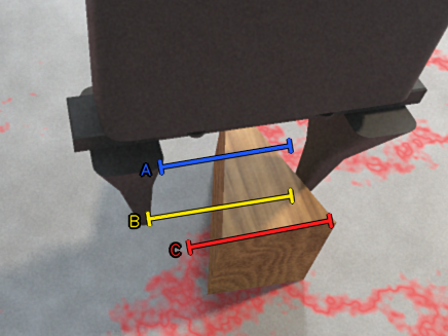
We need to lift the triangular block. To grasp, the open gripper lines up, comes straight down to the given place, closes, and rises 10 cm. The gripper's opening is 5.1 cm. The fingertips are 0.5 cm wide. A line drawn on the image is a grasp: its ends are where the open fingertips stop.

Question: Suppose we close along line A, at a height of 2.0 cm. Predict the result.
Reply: It's held firmly, and lifts cleanly.
